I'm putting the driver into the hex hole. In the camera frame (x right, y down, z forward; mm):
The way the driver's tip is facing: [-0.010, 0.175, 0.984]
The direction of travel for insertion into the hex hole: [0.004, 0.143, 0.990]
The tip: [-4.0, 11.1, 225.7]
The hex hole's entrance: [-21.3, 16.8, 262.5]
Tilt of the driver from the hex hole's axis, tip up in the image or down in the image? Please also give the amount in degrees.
2° down

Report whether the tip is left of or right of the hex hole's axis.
Right

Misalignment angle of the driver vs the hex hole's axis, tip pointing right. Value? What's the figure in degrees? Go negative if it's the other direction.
-1

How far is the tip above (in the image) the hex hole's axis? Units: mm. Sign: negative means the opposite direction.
0
